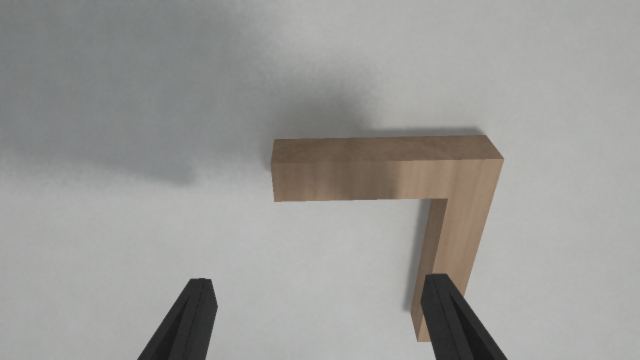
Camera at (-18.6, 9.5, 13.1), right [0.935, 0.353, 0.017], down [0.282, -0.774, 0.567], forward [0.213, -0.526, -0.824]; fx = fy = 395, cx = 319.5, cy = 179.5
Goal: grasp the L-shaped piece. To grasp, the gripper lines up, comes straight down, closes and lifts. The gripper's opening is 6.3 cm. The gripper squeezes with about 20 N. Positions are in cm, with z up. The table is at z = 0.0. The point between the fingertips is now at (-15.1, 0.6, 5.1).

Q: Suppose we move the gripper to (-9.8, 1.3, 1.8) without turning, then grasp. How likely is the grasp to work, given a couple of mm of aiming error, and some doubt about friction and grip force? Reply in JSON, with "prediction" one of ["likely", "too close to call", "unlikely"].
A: {"prediction": "too close to call"}
